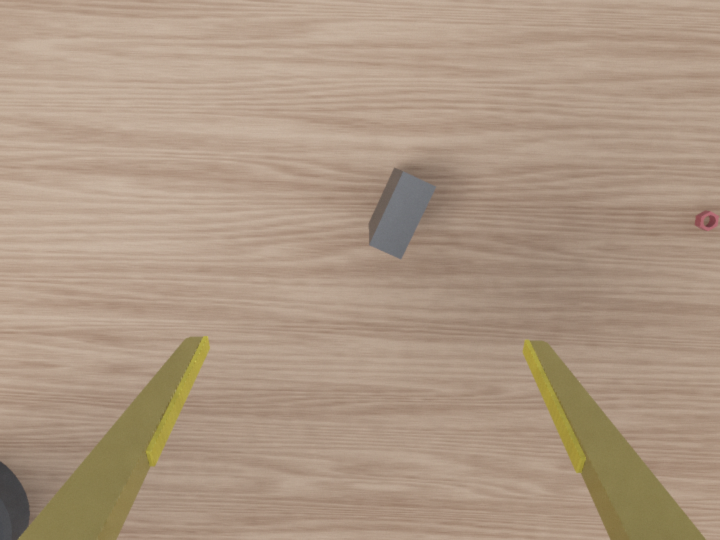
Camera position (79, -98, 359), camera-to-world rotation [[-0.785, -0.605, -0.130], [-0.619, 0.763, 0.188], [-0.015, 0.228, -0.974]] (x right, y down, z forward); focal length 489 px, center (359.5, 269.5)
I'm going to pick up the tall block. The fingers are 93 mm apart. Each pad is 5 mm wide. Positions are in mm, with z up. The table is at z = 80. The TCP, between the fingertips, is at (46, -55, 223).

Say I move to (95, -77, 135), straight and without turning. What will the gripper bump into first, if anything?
The tall block

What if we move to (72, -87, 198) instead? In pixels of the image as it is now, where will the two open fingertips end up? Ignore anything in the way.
(223, 196) and (508, 198)

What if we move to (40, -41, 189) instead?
(230, 345) and (480, 348)

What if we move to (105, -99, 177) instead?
(181, 105) and (443, 106)
